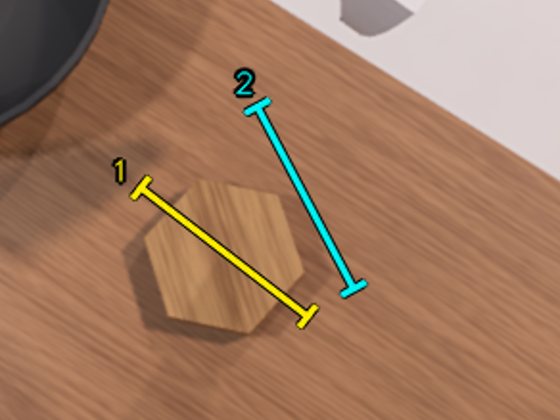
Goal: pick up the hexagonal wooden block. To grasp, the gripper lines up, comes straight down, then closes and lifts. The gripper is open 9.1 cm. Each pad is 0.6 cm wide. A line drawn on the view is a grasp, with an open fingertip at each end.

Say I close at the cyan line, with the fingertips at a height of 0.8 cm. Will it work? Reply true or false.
false
